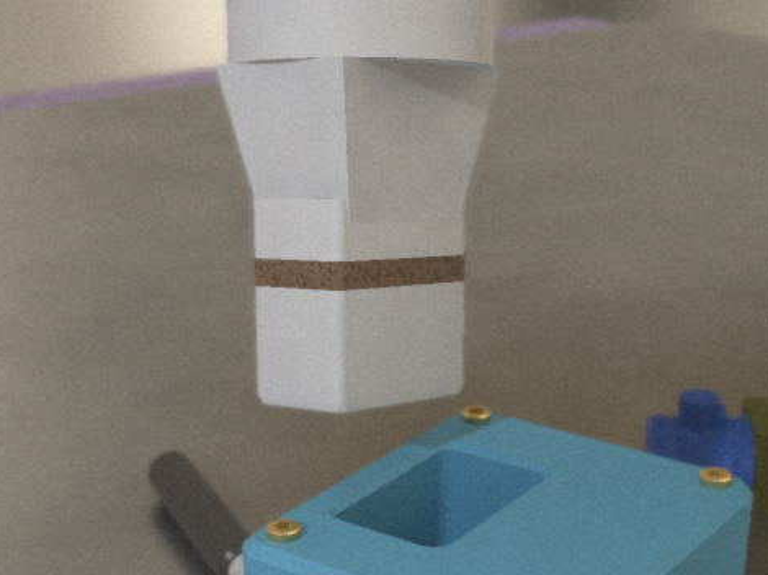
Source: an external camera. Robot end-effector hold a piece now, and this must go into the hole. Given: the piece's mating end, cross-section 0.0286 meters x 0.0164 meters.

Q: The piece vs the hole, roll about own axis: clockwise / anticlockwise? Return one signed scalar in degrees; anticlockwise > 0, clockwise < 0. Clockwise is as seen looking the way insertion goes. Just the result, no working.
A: -5
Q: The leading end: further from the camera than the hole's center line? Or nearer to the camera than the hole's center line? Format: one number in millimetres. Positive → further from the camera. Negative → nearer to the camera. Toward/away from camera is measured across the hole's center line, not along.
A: 7.0
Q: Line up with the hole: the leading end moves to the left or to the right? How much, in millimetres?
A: Right, 11.8 mm
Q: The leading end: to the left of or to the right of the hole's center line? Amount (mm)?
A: Left, 11.8 mm
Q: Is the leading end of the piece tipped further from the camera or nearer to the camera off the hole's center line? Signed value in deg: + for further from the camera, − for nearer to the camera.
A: -14
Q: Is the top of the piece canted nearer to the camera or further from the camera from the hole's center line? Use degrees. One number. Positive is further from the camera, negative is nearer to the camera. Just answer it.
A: 14
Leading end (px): (362, 398)
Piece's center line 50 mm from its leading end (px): (360, 38)
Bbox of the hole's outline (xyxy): [328, 441, 550, 546]
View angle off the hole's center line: 65 degrees
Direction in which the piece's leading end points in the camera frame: [0.00, 0.97, 0.25]
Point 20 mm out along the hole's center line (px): (445, 361)
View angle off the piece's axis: 82 degrees
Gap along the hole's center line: 11.5 mm
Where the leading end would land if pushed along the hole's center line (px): (363, 469)
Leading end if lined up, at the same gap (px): (444, 417)
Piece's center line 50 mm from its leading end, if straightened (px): (360, 42)
